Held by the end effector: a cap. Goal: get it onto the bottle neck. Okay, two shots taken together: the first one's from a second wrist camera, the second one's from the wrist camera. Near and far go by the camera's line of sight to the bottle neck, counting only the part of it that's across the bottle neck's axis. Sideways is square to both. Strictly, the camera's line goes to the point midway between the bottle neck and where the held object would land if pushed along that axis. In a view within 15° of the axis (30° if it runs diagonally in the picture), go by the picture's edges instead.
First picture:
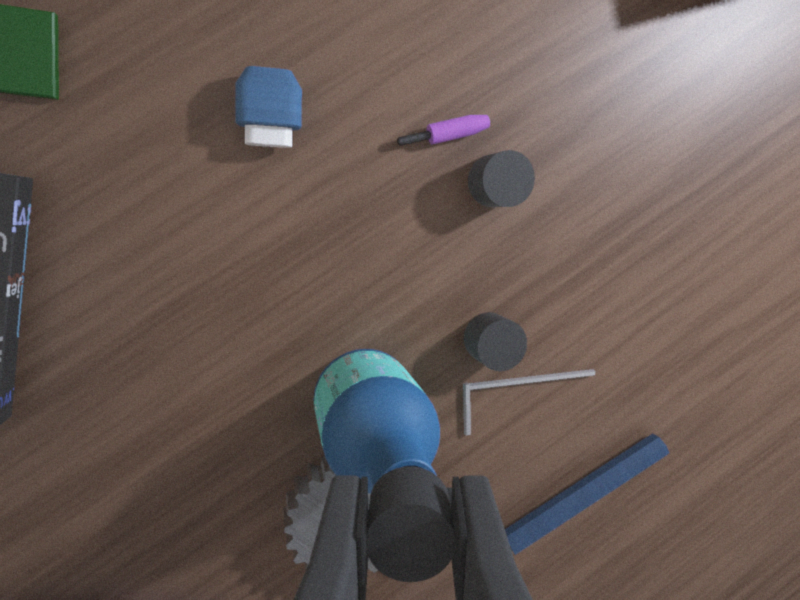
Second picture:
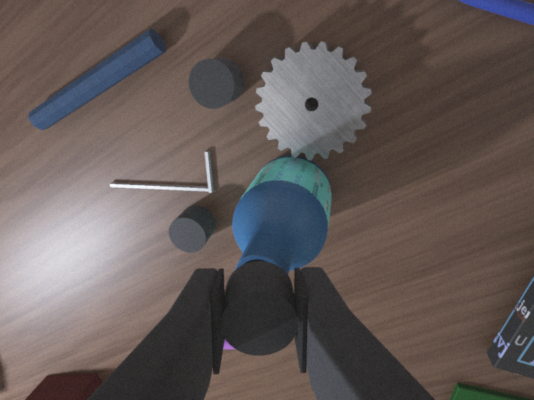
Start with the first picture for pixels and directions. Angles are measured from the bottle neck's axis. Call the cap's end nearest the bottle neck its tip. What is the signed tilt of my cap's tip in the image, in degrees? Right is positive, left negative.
13.4°
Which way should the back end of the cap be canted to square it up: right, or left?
It should be canted right.
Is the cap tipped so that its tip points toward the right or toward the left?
Its tip points toward the right.
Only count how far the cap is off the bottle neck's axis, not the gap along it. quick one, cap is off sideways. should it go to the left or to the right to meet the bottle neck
to the right
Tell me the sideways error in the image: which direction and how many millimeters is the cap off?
Left, 1 mm
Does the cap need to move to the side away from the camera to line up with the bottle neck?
Yes
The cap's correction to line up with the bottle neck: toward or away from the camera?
Away
